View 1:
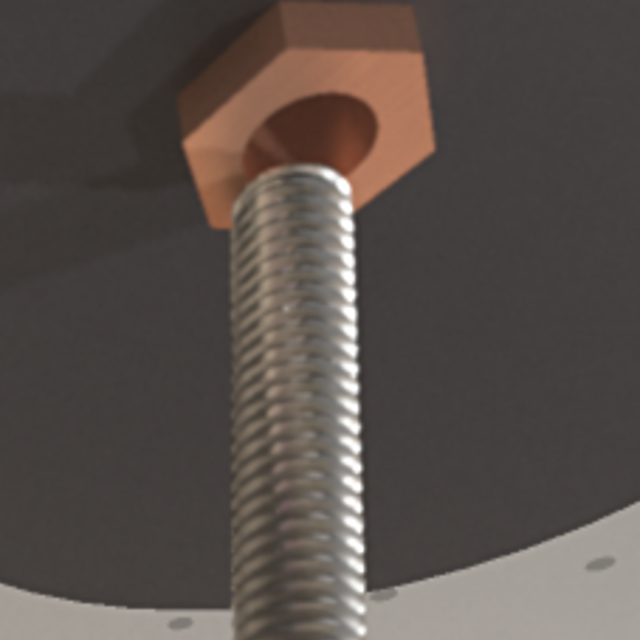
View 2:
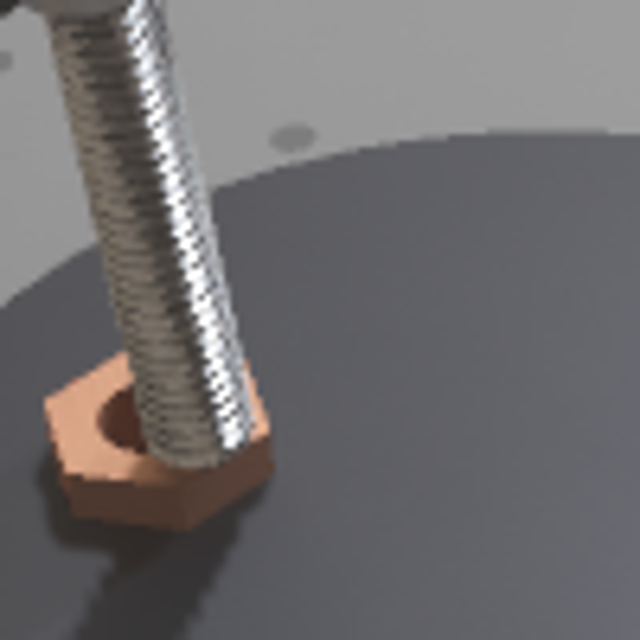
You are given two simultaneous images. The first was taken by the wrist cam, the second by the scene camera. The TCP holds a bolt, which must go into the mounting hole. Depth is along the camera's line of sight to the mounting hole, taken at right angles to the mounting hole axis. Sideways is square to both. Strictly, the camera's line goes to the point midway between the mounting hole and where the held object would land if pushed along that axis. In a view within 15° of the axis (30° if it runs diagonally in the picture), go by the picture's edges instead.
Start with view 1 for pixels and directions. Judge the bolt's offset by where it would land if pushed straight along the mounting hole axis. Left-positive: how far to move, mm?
-1.7 mm
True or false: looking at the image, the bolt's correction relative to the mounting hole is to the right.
True
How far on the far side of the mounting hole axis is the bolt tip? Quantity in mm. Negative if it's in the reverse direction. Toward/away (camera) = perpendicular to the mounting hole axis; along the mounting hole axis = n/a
+4.1
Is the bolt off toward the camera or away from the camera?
away from the camera
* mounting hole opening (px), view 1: (309, 146)
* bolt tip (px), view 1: (290, 204)
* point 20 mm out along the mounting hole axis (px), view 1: (351, 400)
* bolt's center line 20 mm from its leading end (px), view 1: (294, 452)
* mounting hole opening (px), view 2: (156, 415)
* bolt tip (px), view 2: (201, 433)
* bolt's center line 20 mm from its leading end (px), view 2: (152, 221)
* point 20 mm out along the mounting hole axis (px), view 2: (127, 187)
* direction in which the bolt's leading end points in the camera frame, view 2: [0.15, 0.75, 0.65]
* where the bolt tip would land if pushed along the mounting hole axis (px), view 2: (202, 439)
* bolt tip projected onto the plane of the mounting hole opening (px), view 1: (289, 198)
